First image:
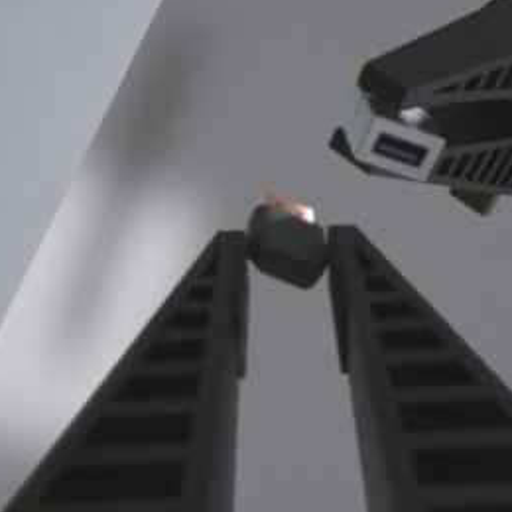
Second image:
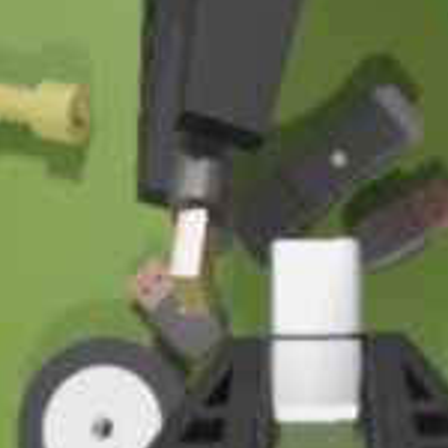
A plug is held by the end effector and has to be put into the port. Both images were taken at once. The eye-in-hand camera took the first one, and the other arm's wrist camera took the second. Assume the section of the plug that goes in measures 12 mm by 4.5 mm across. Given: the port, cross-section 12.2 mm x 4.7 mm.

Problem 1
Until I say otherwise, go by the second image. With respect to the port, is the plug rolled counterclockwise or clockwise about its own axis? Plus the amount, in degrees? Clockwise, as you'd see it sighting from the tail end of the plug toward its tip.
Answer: 3 deg clockwise
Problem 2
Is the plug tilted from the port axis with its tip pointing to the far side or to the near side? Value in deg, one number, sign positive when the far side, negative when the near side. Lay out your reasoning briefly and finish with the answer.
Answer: Tip at (189,296)
20 mm back along its center line: (205,188)
If it were straight, that would be at (193,180)
The difference has a component of 6.7 px to the far side
At about 3.0 px/mm, that's 6.7 / 3.0 = 2.2 mm
Its tail end leans asin(2.2 / 20) = 6° that way, so its tip points to the near side
=> -6
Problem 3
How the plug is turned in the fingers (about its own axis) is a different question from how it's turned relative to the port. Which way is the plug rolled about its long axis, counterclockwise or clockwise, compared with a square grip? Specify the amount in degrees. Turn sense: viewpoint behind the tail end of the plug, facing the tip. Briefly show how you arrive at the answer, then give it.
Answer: Across its tip, its midline runs from (175,295) to (204,296)
Square in the fingers, that would run from (175,292) to (203,299)
So it's rolled about 27° clockwise
=> 27 deg clockwise
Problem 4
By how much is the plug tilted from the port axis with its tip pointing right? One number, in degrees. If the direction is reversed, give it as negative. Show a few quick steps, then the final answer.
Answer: Tip at (189,296)
20 mm back along its center line: (205,188)
If it were straight, that would be at (193,180)
The difference has a component of 12.0 px right
At about 6.28 px/mm, that's 12.0 / 6.28 = 1.9 mm
Its tail end leans asin(1.9 / 20) = 5° that way, so its tip points left
=> -5
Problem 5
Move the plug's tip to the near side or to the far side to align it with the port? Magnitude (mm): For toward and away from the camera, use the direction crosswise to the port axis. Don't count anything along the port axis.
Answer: 23.1 mm to the near side
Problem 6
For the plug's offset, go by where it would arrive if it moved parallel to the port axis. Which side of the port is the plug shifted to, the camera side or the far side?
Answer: The far side, 23.1 mm.
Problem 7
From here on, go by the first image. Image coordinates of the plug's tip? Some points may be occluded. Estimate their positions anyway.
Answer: (285,208)
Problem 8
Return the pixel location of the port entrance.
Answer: (400,150)
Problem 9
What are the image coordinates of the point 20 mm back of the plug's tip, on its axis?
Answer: (286,244)
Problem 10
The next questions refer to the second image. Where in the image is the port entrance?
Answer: (317,269)
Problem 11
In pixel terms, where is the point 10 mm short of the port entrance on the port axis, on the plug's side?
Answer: (317,203)
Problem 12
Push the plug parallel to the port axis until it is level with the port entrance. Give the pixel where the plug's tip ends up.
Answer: (188,329)
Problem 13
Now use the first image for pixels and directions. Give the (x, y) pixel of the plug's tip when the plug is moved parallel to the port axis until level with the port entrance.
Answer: (282,196)
